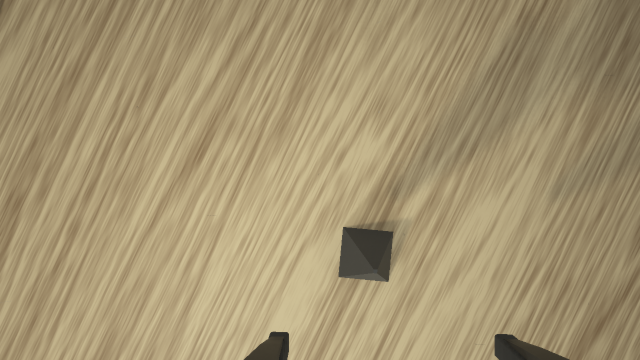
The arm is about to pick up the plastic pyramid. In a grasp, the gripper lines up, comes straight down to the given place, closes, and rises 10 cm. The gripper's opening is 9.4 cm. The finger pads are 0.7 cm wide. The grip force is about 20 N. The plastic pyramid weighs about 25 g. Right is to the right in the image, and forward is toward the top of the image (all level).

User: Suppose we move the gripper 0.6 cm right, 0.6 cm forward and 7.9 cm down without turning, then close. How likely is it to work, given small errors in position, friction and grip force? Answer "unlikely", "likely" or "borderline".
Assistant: borderline

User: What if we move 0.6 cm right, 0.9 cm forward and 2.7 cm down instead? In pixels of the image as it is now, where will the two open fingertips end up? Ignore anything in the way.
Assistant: [305, 301] and [479, 303]

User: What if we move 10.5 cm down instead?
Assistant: [302, 277] and [425, 278]

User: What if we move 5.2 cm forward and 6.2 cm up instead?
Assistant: [266, 261] and [608, 264]
